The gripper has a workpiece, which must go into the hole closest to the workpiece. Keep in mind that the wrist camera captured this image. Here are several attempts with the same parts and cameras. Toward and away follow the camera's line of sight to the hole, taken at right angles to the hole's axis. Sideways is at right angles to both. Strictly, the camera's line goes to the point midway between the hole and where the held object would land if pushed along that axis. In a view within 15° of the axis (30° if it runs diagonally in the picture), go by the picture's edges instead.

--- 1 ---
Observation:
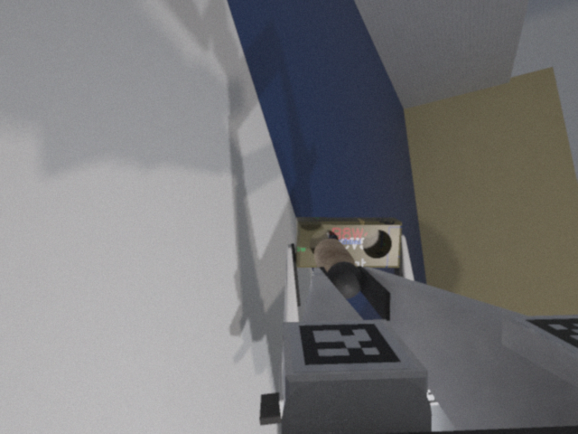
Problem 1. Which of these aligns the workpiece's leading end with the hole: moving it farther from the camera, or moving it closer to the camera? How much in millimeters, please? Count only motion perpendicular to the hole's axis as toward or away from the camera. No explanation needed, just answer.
0.1 mm farther

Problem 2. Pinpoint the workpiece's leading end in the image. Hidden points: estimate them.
(330, 254)

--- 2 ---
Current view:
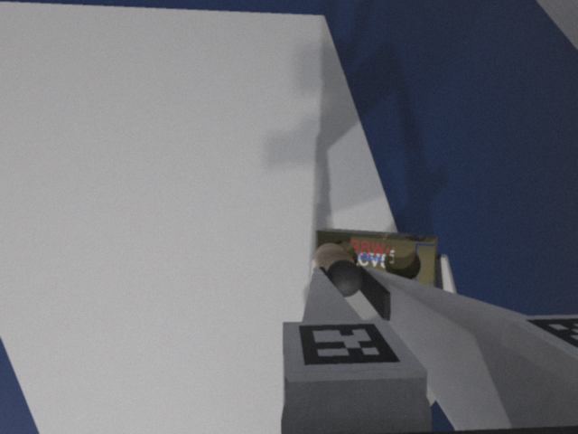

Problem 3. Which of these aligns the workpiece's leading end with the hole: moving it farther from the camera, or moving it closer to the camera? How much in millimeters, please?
4.2 mm closer

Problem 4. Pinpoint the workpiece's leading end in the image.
(330, 259)
